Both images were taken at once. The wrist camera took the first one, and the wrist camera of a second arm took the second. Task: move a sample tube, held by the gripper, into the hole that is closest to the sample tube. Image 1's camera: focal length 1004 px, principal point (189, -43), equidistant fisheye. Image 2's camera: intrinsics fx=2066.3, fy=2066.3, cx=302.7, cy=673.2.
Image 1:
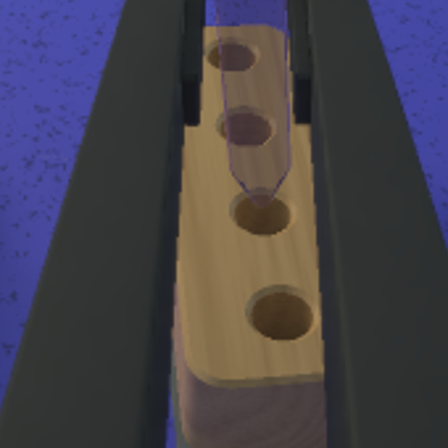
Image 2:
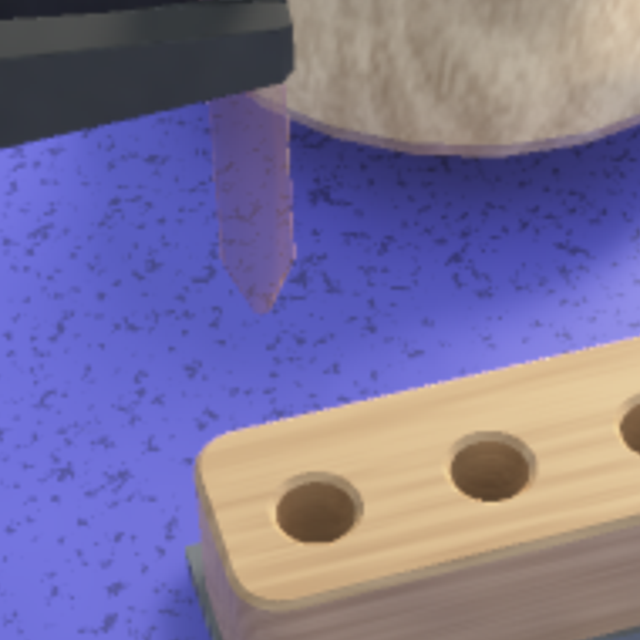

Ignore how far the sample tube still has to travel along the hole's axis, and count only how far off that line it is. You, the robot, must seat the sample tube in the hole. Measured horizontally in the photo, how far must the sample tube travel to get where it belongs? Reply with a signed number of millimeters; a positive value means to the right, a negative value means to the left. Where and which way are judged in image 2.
+7 mm

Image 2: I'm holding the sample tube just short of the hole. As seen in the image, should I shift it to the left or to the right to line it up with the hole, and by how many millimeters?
To the right, 7 mm
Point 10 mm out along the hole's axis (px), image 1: (287, 281)
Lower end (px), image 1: (262, 202)

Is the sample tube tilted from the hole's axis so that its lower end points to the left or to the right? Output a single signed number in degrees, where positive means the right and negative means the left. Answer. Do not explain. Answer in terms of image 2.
1

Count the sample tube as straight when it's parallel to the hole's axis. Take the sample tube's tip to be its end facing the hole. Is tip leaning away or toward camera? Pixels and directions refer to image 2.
toward

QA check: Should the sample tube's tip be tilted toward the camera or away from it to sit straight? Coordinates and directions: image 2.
The tip should be tilted 6° away from the camera.
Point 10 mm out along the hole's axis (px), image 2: (314, 466)
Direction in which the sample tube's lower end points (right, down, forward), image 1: [0.09, 0.85, 0.52]
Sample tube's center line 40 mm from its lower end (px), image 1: (250, 7)
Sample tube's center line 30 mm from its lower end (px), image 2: (249, 127)
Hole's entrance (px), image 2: (315, 508)
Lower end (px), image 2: (261, 308)
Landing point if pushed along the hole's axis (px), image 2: (271, 479)
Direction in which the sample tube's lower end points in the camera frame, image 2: [0.04, 0.65, 0.76]
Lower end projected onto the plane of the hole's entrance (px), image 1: (248, 335)

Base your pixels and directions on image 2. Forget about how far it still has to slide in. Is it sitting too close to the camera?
No

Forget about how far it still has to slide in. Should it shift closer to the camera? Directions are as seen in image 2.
Yes
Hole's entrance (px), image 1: (282, 312)

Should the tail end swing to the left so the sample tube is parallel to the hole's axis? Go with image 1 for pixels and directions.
No
